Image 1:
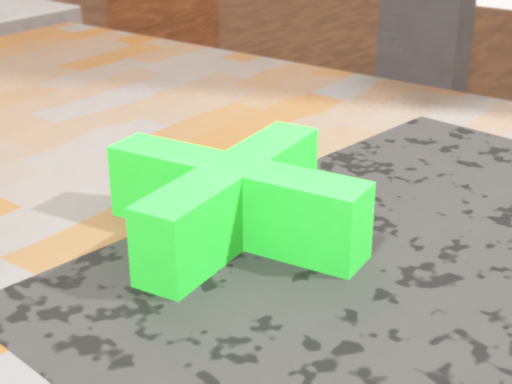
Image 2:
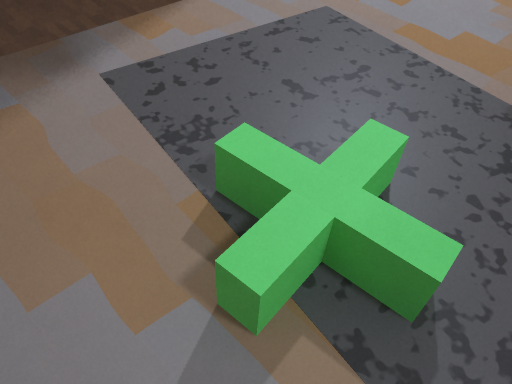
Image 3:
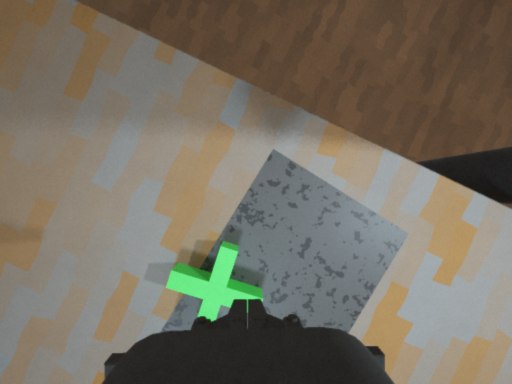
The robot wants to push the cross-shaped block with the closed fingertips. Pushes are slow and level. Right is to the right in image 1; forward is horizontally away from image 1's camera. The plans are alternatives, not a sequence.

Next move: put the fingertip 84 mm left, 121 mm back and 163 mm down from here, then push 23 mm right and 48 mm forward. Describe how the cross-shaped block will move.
It slides along with almost no turn.

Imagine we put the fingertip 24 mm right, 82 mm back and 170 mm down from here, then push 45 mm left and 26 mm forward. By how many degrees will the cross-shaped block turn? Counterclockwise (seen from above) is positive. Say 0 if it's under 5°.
0

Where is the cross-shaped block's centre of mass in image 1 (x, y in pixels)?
[234, 199]
